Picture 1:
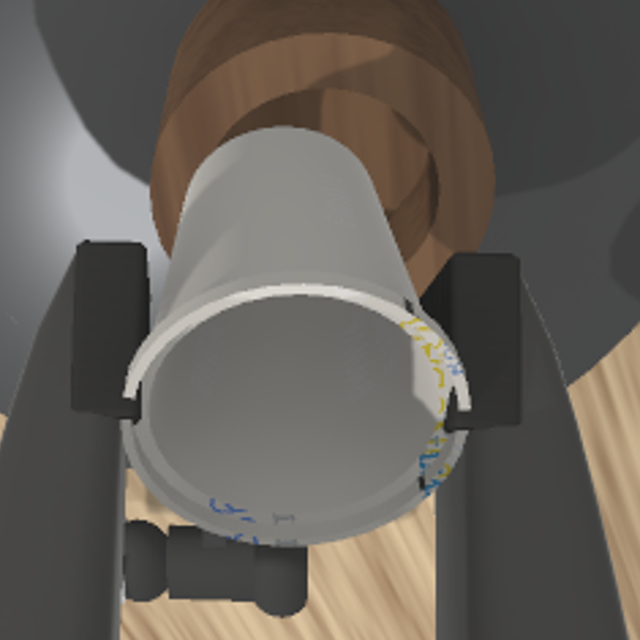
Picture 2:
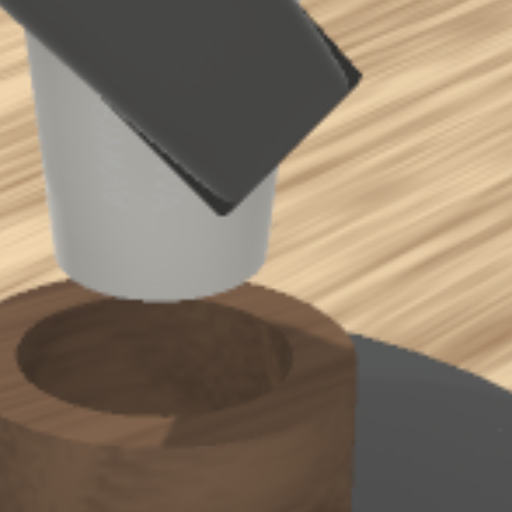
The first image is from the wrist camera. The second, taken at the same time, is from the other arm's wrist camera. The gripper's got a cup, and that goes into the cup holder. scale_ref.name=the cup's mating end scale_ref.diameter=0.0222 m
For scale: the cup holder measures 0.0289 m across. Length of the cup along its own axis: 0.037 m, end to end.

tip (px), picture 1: [279, 213]
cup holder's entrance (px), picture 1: [320, 198]
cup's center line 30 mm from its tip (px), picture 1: [290, 377]
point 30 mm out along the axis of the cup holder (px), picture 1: [322, 340]
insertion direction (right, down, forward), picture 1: [0.08, -0.61, 0.79]
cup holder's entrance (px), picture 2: [154, 353]
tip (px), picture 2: [160, 250]
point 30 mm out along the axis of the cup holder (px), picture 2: [157, 81]
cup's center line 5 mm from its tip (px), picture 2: [160, 207]
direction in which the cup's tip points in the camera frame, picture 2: [0.01, 0.90, 0.44]
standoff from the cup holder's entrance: 9 mm
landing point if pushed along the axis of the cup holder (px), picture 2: [159, 330]
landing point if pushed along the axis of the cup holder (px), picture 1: [280, 175]
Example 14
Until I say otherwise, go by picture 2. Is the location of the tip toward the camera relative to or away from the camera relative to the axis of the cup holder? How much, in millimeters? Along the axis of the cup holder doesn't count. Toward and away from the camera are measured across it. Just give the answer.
away, 6 mm
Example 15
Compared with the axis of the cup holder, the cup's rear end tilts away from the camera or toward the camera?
toward
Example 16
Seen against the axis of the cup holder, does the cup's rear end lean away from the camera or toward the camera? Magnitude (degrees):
toward, 4°
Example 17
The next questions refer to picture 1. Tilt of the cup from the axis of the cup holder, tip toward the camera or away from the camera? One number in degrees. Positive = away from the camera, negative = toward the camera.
-2
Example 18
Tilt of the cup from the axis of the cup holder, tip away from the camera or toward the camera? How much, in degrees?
toward, 2°
